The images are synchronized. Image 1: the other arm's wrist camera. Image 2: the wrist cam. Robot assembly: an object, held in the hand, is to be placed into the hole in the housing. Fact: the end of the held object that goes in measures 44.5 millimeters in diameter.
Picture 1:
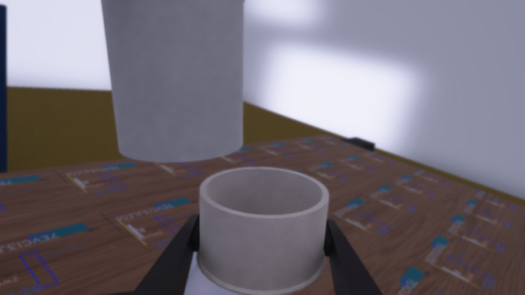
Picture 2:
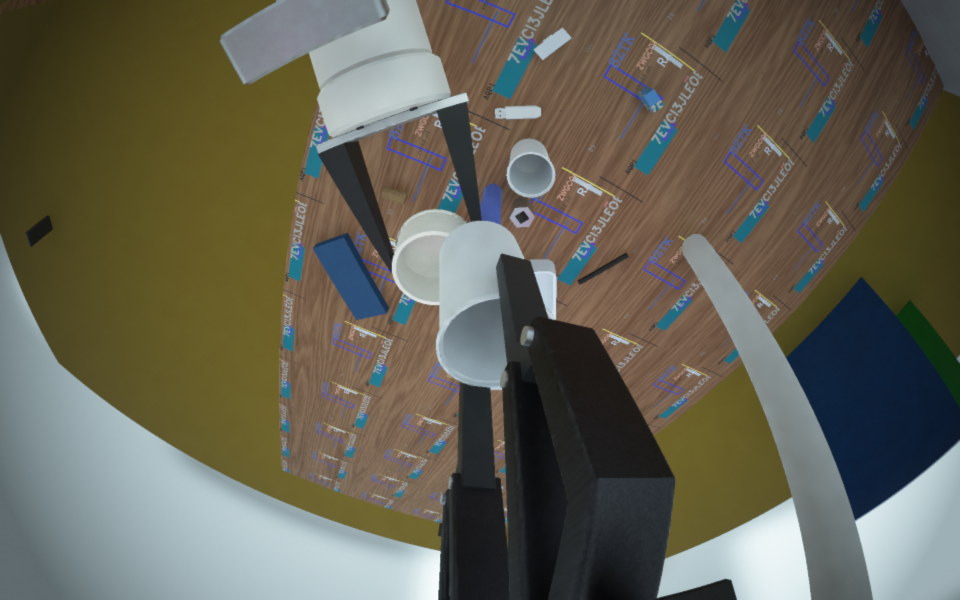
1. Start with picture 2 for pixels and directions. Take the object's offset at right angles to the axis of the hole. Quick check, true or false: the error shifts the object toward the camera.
True

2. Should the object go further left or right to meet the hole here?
left

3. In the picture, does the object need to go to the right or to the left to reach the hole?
It needs to go to the left.

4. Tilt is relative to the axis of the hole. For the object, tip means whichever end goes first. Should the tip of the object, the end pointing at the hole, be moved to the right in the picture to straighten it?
Yes

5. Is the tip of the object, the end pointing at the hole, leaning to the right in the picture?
No
